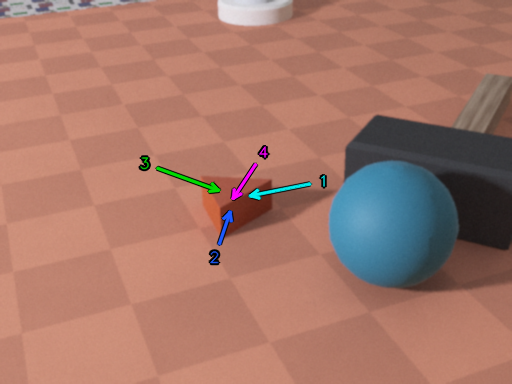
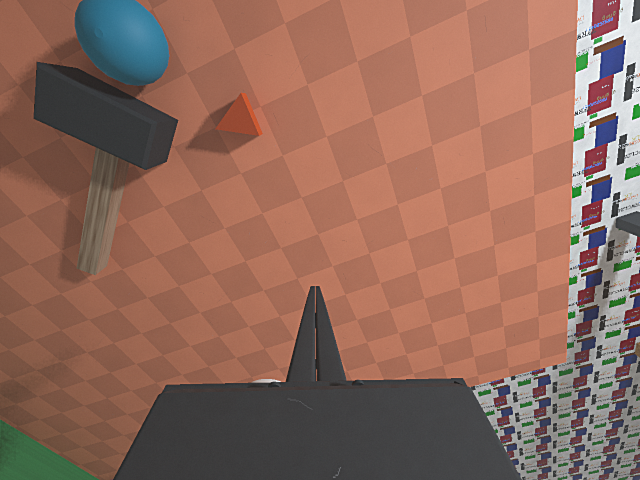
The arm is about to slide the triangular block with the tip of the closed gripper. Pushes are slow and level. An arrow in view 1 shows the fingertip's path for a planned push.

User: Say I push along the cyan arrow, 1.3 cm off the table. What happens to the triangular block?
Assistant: It slides along with almost no turn.
